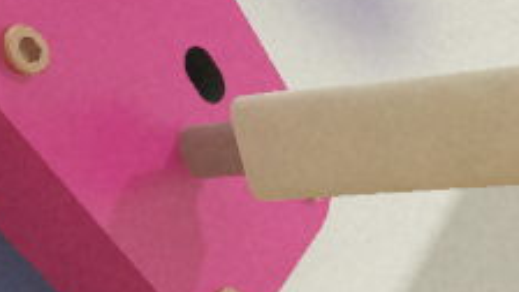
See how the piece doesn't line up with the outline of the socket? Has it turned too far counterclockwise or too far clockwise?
clockwise
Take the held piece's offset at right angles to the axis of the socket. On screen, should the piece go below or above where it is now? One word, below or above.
above
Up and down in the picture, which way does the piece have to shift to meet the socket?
Up
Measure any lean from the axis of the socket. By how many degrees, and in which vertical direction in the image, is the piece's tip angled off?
2.5° down
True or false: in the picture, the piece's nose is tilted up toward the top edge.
False
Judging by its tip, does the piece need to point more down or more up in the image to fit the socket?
up
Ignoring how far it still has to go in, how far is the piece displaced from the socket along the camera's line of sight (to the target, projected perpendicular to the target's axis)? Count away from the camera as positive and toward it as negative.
-3.9 mm
